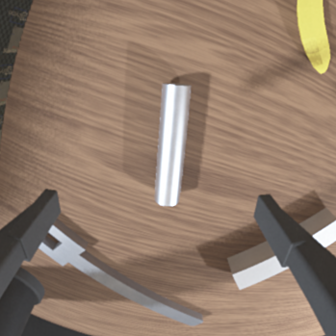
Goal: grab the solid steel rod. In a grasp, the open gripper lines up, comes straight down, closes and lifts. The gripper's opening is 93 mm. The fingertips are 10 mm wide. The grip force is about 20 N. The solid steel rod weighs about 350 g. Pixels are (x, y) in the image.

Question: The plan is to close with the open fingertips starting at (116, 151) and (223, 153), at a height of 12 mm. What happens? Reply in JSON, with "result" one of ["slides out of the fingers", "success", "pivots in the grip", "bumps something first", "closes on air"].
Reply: {"result": "success"}
